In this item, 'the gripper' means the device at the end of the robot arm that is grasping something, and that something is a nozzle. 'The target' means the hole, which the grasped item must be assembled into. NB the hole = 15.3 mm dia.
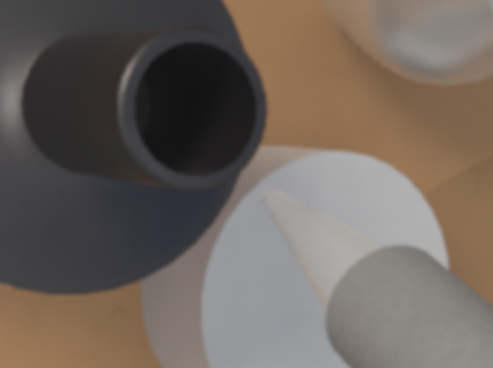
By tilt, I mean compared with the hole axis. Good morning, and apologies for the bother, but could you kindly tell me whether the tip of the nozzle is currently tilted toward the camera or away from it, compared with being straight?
Away

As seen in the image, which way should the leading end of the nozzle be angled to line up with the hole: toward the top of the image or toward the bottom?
bottom

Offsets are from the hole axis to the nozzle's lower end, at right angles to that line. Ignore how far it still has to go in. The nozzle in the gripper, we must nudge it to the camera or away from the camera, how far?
To the camera, 6.1 mm.

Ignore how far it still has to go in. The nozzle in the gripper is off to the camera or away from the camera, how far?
Away from the camera, 6.1 mm.

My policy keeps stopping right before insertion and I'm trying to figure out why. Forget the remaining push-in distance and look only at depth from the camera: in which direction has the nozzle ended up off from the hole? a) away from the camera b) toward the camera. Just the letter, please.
a

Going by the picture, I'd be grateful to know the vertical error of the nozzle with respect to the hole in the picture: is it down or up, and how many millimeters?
Down, 8.8 mm
